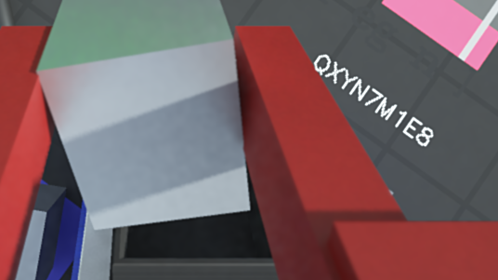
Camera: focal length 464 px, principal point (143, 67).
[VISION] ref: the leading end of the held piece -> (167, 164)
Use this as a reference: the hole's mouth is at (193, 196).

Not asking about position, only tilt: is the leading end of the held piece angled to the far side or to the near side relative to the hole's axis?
Far side

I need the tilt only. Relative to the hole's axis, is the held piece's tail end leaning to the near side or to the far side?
Near side

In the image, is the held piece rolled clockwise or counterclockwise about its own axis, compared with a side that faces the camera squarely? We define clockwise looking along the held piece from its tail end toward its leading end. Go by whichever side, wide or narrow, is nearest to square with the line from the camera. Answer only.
Clockwise

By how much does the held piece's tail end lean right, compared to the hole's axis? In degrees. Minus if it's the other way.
-11
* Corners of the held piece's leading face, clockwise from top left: (105, 130), (225, 112), (250, 210), (94, 229)
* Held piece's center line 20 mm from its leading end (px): (153, 102)
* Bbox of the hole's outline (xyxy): [123, 151, 278, 255]
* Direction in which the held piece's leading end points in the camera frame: [0.19, 0.84, 0.52]
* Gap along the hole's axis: 11.4 mm
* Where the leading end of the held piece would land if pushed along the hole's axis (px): (166, 196)
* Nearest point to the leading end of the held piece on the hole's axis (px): (196, 165)
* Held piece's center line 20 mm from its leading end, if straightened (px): (169, 101)
